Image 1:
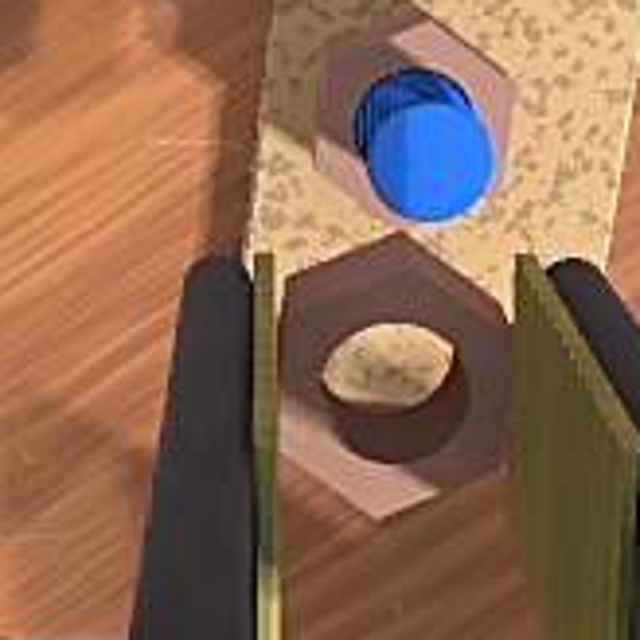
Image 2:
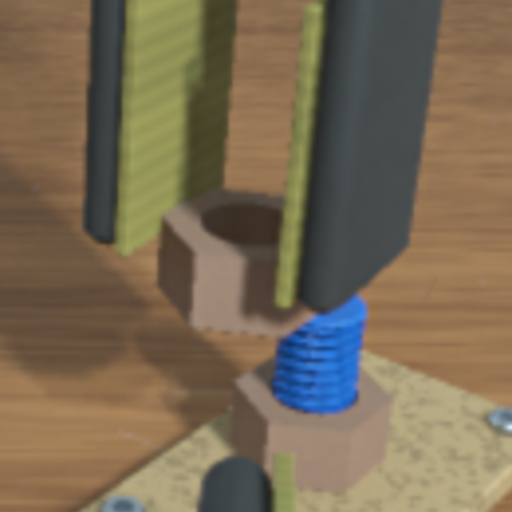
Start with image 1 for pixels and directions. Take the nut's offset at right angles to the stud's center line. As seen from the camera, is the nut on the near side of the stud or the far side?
far
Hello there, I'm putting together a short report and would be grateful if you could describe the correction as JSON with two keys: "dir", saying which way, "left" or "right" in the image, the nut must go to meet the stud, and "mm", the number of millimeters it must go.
{"dir": "right", "mm": 9}
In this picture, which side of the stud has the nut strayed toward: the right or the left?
It has strayed toward the left.
